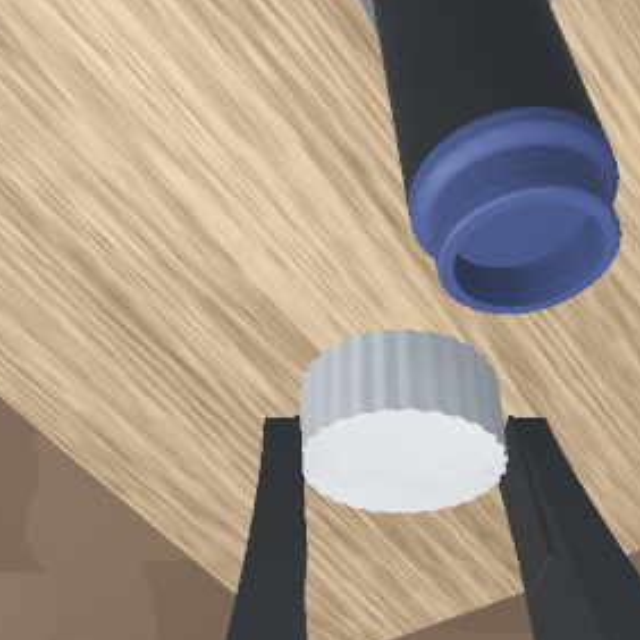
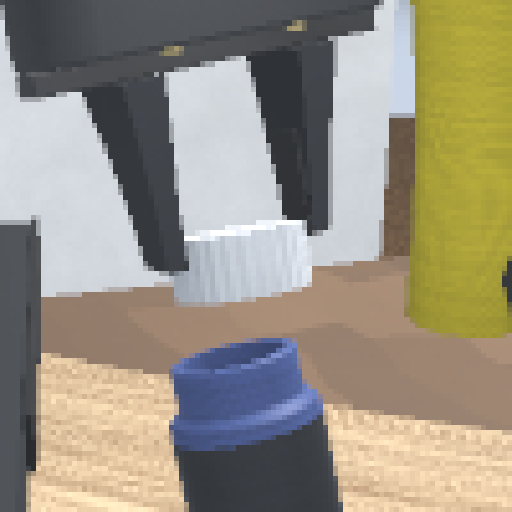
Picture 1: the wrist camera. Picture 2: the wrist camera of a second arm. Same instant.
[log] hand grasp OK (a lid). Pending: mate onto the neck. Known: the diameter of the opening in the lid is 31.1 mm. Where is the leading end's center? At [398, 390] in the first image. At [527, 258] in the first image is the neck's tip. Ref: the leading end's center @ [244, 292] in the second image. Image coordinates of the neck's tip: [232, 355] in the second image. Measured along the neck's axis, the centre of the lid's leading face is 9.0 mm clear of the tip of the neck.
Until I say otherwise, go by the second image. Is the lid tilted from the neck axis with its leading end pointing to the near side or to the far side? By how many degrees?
Near side, 2.5 degrees

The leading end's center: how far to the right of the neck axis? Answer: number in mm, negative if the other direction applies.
6.2

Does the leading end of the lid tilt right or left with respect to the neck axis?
Left

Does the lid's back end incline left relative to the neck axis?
No

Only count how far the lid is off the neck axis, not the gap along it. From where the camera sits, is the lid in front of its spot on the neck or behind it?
behind
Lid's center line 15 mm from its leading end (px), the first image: [400, 461]
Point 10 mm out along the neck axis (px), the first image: [540, 303]
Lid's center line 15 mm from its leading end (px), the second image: [235, 234]
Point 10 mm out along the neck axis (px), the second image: [222, 313]
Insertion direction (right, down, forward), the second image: [0.23, 0.97, -0.01]
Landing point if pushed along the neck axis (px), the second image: [252, 326]
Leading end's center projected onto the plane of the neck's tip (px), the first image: [392, 351]
